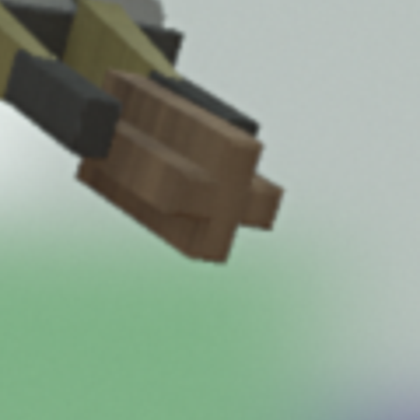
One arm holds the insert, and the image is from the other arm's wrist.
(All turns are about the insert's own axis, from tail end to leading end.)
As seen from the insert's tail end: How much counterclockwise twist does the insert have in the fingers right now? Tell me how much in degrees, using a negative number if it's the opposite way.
3

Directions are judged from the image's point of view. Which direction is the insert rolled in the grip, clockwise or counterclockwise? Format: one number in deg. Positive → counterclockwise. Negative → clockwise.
-3

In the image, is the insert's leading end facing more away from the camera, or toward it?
Toward
